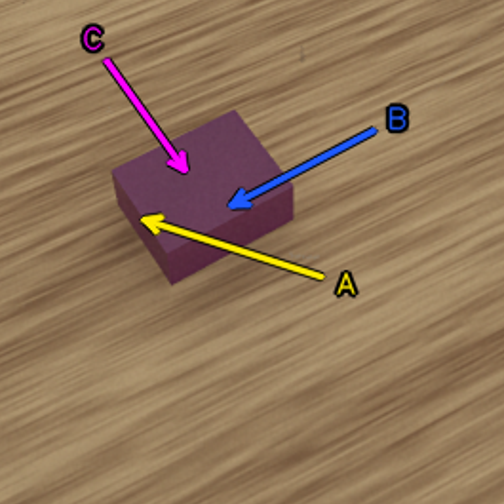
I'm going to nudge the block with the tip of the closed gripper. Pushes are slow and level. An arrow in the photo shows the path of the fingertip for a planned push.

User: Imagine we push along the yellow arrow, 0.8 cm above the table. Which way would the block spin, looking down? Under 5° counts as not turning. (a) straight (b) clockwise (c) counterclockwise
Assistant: b
